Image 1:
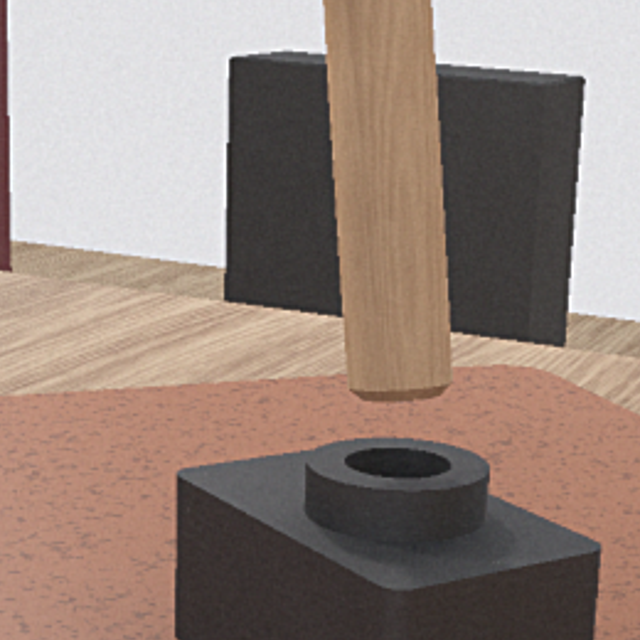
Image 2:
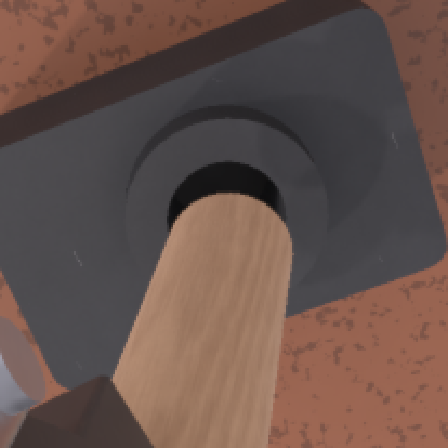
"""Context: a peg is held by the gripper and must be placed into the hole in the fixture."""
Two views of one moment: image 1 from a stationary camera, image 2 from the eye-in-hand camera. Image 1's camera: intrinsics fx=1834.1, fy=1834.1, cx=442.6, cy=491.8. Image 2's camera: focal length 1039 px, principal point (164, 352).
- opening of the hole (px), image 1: (398, 462)
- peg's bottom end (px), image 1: (401, 396)
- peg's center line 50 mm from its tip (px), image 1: (381, 74)
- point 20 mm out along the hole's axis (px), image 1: (404, 340)
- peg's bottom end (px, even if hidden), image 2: (231, 246)
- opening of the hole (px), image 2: (226, 220)
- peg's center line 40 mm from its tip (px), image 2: (190, 402)
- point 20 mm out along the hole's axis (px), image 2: (235, 269)
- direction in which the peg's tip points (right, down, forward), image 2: [0.16, -0.49, 0.86]
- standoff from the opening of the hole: 11 mm
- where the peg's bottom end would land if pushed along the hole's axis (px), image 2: (227, 220)
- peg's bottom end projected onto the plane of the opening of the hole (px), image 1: (397, 462)
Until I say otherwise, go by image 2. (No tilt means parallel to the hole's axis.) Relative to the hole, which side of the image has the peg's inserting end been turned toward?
Right
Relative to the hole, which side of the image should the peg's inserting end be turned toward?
Left
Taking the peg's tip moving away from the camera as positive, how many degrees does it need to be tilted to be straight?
2°
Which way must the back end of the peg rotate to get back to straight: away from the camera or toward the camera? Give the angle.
Toward the camera, 2°
